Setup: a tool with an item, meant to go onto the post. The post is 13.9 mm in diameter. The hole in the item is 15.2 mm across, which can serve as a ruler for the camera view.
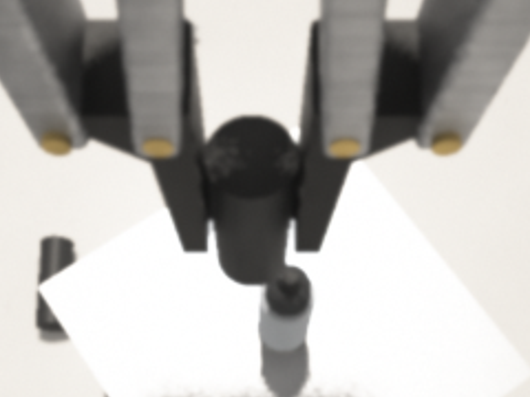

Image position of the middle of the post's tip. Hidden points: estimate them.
[290, 276]
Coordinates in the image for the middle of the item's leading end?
[251, 254]
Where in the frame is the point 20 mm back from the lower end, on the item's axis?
[251, 219]
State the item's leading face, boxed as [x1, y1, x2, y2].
[215, 221, 287, 288]
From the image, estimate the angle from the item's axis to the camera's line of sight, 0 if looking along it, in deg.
23 deg
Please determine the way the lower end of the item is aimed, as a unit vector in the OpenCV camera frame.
[0.00, 0.27, 0.96]
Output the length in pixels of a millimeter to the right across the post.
3.6
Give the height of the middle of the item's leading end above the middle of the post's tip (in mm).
24.2 mm
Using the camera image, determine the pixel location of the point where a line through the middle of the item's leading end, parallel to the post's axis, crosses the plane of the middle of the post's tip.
[251, 288]
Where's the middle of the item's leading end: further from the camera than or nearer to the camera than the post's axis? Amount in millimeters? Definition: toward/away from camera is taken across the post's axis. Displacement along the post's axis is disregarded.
Nearer, 4.5 mm
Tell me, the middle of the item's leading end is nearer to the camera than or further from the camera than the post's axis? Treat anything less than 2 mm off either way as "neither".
Nearer
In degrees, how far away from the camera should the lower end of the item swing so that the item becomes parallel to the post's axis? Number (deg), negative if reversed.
0
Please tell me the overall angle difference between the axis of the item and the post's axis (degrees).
0 deg
